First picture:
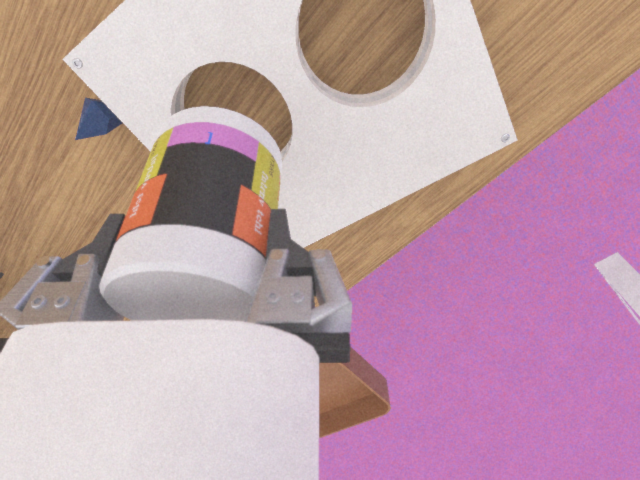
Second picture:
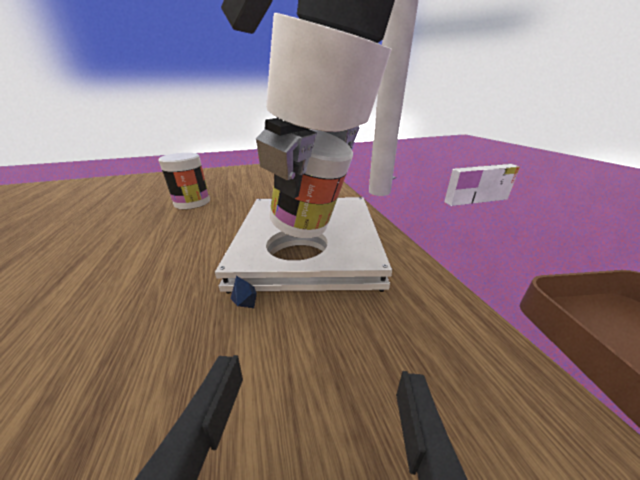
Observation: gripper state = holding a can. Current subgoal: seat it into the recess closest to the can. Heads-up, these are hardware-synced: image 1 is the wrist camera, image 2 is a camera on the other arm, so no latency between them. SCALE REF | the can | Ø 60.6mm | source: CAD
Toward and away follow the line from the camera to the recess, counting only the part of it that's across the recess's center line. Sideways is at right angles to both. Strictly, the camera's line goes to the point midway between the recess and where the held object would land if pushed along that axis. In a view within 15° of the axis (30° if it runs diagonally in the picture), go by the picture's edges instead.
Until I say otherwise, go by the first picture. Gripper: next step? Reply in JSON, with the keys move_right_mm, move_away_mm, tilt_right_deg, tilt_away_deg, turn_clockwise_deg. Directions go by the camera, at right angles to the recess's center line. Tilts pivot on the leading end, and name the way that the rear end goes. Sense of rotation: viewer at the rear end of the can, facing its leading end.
{"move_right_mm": -2.4, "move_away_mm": -3.5, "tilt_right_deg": -11, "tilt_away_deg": -15, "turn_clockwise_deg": 0}
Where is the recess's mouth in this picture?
(232, 127)
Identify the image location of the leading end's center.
(221, 156)
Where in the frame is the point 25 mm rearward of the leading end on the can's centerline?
(213, 193)
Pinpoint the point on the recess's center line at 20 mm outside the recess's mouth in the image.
(224, 140)
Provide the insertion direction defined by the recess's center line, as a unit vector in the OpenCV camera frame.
[0.01, -0.60, 0.80]
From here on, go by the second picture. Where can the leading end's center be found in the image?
(298, 219)
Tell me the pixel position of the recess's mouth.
(297, 242)
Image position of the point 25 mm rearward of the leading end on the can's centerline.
(303, 199)
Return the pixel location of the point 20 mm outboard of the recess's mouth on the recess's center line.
(295, 226)
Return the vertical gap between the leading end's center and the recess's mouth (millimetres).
29.3 mm
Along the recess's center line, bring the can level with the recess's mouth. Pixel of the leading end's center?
(300, 243)
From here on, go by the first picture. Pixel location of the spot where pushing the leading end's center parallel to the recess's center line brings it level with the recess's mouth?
(233, 134)
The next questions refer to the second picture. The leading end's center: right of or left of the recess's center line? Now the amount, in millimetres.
right, 3.3 mm
